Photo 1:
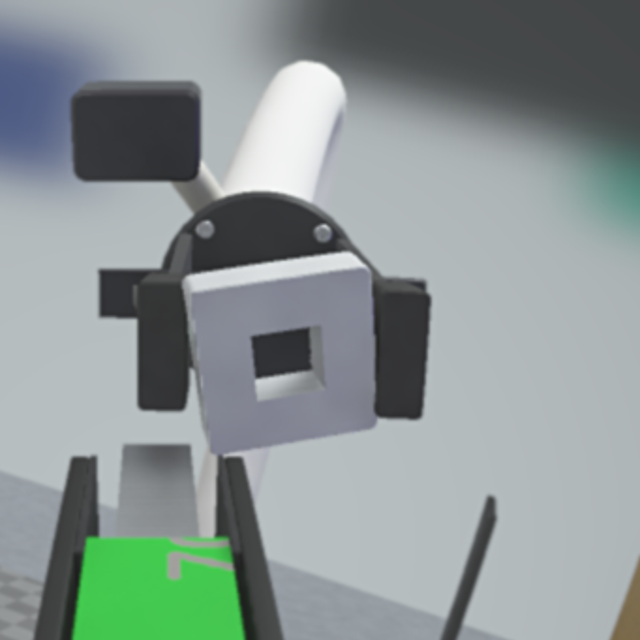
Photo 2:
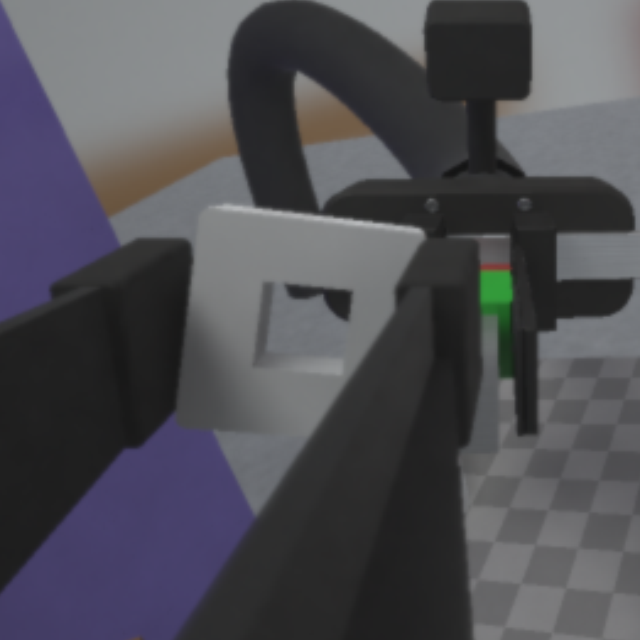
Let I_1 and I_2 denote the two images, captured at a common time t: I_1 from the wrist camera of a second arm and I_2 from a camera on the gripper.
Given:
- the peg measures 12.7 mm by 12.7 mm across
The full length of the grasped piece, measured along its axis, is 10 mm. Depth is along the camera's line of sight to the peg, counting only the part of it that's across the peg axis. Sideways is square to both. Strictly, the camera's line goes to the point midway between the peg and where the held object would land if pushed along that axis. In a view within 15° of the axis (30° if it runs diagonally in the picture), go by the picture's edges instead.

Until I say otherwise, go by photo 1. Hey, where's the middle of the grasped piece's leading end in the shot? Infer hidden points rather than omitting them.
(289, 363)

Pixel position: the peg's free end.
(156, 475)

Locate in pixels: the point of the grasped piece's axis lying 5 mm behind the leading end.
(283, 353)

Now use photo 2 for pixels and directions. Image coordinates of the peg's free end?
(463, 420)

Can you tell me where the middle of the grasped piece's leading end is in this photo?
(312, 316)

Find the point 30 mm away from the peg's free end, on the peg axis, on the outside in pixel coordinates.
(454, 512)

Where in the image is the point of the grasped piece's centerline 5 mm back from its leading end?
(307, 322)

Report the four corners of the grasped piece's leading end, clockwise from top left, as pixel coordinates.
(217, 203), (426, 228), (401, 422), (193, 407)

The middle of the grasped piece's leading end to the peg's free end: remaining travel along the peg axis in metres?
0.0038 m

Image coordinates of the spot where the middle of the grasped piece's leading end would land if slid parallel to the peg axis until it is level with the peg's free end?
(317, 309)

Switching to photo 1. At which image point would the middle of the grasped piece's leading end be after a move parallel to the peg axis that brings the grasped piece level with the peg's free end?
(291, 369)

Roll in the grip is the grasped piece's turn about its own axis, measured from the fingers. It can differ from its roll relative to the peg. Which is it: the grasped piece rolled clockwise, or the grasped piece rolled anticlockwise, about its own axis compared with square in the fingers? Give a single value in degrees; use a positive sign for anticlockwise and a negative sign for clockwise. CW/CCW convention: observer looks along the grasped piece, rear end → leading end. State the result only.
-8

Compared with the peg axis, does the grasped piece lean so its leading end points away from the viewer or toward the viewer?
away

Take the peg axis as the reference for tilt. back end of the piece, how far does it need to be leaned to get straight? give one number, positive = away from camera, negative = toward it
+6°

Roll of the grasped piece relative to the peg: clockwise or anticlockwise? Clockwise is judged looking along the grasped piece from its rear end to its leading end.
clockwise

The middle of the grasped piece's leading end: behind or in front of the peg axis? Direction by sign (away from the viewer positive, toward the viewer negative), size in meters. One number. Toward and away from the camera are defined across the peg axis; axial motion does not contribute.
-0.0155

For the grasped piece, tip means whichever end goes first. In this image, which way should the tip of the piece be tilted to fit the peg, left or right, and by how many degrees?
Left, 5 degrees

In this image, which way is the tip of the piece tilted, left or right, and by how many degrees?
Right, 5 degrees

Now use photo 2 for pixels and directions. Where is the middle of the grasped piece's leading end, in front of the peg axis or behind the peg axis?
in front

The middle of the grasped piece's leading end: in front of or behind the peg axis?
in front
